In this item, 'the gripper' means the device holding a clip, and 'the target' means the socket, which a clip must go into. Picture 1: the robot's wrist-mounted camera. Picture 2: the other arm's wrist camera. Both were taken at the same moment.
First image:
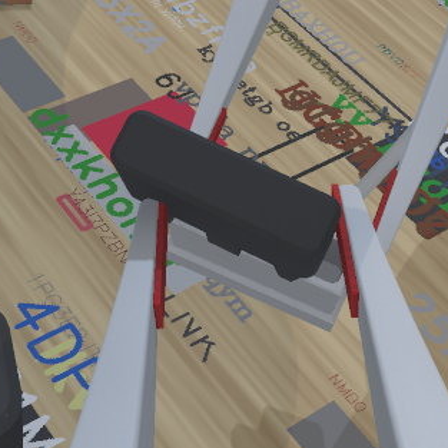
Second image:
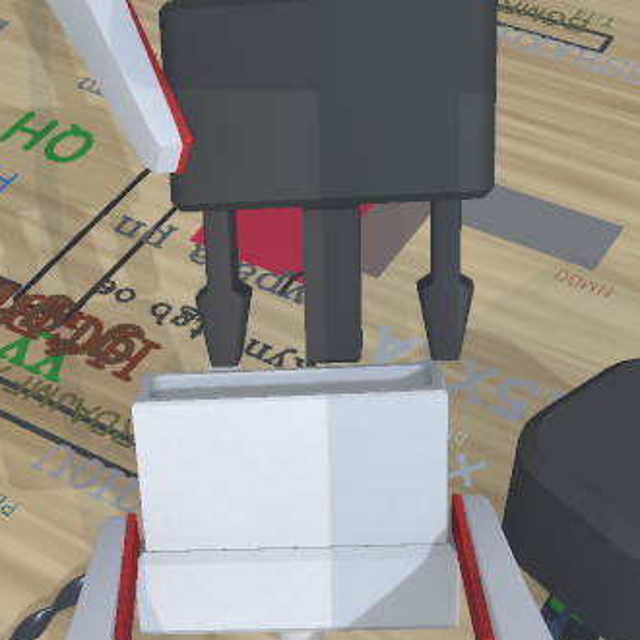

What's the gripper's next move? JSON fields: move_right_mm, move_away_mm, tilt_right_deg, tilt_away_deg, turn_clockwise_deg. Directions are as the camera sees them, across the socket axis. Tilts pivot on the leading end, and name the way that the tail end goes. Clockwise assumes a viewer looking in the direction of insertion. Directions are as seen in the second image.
{"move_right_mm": -5.6, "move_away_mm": -3.2, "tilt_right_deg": 0, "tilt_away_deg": -4, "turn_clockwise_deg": -2}
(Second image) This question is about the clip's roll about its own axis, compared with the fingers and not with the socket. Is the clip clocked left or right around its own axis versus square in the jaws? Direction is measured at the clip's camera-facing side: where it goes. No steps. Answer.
left
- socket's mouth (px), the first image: (264, 231)
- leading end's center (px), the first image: (231, 232)
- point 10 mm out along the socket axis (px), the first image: (266, 217)
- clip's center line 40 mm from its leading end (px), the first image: (223, 182)
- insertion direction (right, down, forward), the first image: [0.06, 0.27, 0.96]
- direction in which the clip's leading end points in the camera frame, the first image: [0.10, 0.20, 0.97]
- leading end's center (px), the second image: (334, 356)
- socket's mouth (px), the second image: (288, 381)
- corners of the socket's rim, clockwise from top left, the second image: (153, 376), (429, 364), (433, 387), (145, 398)
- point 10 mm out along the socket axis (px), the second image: (285, 299)
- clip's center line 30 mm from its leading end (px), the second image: (328, 96)
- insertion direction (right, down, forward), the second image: [0.07, 0.90, 0.44]
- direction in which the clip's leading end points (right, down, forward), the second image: [0.06, 0.93, 0.37]
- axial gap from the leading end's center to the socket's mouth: 1.8 mm
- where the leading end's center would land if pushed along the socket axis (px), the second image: (335, 370)
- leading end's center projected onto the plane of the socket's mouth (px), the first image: (231, 235)
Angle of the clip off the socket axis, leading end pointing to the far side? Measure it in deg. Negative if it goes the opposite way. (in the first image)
+4
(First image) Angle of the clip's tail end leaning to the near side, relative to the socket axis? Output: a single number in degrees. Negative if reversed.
+4
